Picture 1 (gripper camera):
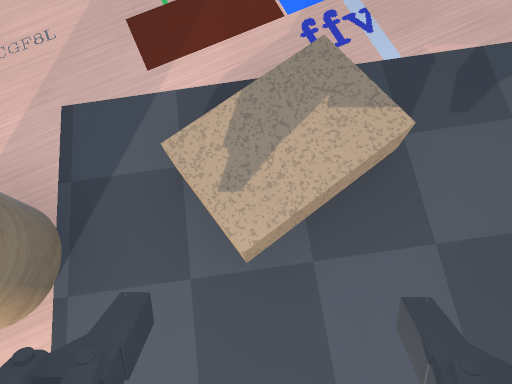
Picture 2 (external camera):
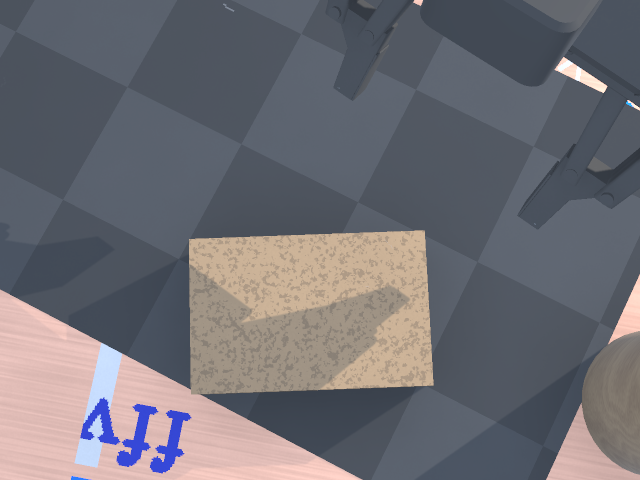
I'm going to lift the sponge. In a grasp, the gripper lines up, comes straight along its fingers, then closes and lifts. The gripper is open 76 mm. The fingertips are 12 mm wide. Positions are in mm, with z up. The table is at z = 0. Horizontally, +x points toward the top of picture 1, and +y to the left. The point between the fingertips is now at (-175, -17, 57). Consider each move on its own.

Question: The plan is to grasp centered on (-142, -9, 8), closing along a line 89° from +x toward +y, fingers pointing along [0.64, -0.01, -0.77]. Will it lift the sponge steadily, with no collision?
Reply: No

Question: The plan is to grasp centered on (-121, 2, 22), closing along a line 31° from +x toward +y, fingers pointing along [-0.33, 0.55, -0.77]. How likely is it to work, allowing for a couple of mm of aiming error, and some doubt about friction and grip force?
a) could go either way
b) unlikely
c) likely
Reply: c

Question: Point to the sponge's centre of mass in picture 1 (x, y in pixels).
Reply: (286, 146)
